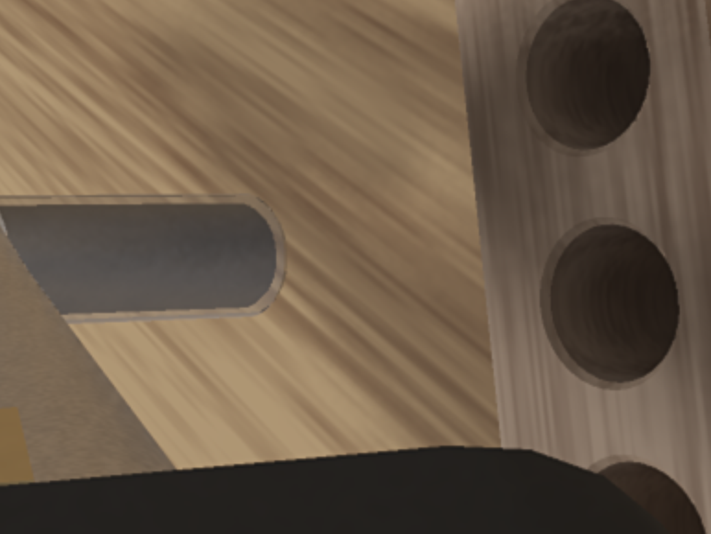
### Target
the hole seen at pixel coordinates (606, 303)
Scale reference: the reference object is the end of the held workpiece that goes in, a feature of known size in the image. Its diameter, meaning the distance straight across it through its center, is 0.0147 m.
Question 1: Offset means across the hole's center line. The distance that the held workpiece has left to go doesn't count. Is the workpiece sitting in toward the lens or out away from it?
out

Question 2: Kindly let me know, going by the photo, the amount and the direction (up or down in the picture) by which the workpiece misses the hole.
Up, 5.9 mm

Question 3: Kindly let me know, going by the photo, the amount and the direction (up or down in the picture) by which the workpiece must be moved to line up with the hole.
Down, 5.9 mm

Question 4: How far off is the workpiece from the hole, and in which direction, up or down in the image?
5.9 mm up
